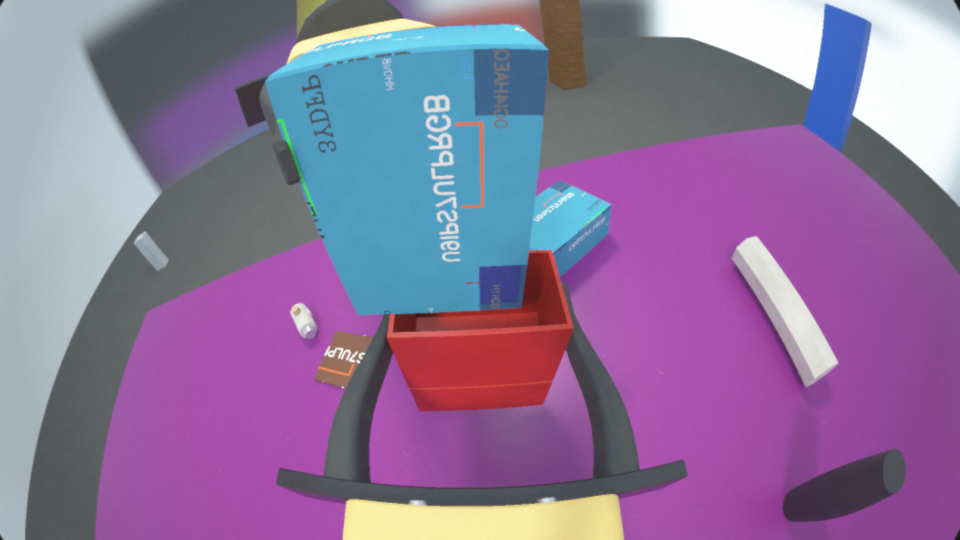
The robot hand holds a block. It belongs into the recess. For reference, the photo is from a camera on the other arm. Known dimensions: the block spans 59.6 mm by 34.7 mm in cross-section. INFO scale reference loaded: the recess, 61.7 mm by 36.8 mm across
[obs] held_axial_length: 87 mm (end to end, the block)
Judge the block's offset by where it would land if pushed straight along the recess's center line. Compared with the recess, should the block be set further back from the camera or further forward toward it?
Further forward
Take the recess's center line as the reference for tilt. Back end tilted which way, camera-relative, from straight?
Toward the camera.
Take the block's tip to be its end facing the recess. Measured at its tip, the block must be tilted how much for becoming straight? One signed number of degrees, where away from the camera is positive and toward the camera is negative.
-2°
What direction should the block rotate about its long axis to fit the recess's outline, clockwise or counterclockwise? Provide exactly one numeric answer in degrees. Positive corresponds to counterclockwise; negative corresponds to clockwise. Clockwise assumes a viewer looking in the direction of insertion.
0
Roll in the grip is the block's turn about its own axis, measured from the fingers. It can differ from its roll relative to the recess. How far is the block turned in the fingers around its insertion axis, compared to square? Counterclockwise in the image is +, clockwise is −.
-22°
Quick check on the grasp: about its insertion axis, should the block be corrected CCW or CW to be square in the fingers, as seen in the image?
CCW
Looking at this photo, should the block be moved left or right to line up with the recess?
It should be moved right.
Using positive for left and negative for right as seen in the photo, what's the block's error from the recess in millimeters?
+14.6 mm
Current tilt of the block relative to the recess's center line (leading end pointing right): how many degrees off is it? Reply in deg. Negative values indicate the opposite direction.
+1
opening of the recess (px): (477, 288)
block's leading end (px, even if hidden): (438, 276)
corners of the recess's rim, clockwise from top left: (402, 258), (548, 252), (567, 323), (392, 332)
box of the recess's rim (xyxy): [392, 252, 567, 332]
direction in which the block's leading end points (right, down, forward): [0.02, 0.66, 0.75]
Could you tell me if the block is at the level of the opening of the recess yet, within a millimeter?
yes
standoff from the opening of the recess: 0.9 mm
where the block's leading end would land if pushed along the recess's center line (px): (439, 278)
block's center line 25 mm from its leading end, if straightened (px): (432, 226)
